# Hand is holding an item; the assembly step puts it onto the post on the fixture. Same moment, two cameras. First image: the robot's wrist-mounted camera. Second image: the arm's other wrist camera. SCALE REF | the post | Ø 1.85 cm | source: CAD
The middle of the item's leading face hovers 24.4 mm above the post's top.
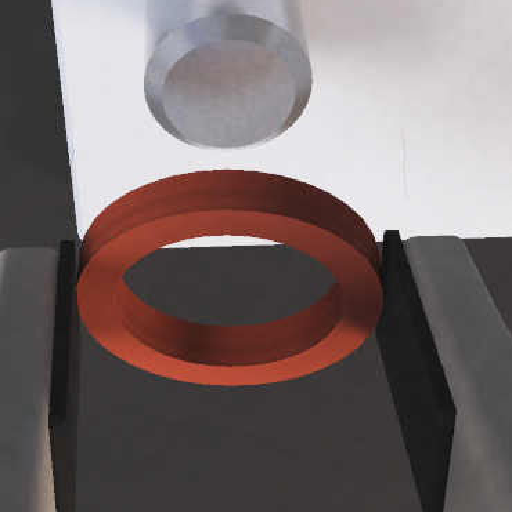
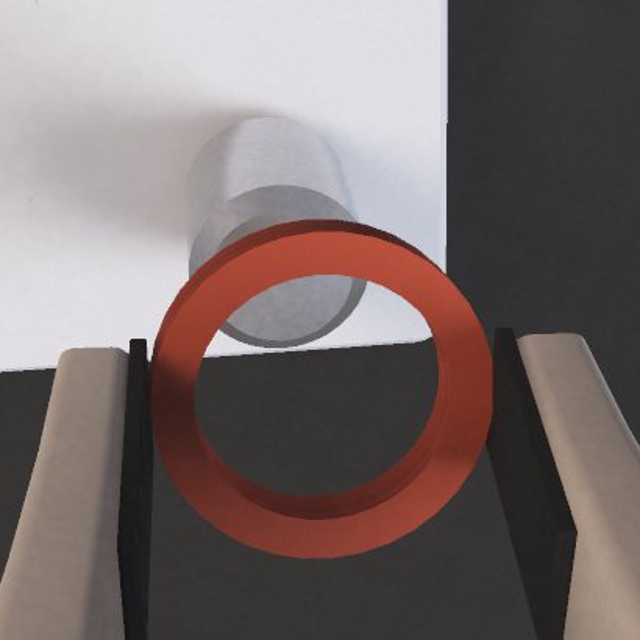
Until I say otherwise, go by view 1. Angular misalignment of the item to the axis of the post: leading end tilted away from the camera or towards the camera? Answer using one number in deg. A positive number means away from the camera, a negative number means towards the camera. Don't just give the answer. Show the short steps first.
If it were straight, the item would be seen about 43° from end-on
It's seen about 53° from end-on
Its tail end leans 53 - 43 = 10° away from the camera, so its leading end points towards the camera
Answer: -10
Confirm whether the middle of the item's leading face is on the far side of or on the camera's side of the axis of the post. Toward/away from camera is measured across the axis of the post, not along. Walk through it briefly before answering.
View 1: leading end at [228, 263], post at [228, 95]
View 2: leading end at [315, 380], post at [280, 277]
Let g be the gap along the axis, d the offset away from view 1's camera, and s the offset to the right in view 1
s ≈ -1.2 mm
In view 1 it looks 15.9 mm out along the axis: 0.58 g + 0.81 d + 0.01 s = 15.9
In view 2 it looks 9.1 mm out along the axis: 0.45 g - 0.89 d - 0.07 s = 9.1
Solving: g = 24.4 mm, d = 2.2 mm
Answer: Far side
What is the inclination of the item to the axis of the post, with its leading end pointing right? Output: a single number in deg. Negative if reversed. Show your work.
Leading end at [228, 263]
10 mm back along its center line: [227, 353]
If it were straight, that would be at [232, 340]
The difference has a component of 5.8 px left
At about 11.23 px/mm, that's 5.8 / 11.23 = 0.5 mm
Its tail end leans asin(0.5 / 10) = 3° that way, so its leading end points right
Answer: 3
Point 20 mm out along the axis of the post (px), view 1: [237, 215]
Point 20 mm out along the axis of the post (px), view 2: [298, 377]
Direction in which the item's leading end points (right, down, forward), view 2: [-0.05, -0.25, 0.97]
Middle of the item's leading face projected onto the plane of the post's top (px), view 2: [290, 256]
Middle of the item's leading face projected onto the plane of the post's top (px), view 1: [218, 112]
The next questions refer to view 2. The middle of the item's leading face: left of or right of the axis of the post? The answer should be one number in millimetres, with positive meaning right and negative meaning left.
1.4
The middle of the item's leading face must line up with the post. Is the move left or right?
Left
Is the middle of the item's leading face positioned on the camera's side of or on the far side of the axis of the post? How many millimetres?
Camera's side, 2.1 mm
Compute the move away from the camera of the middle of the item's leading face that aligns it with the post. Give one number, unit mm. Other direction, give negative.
2.1
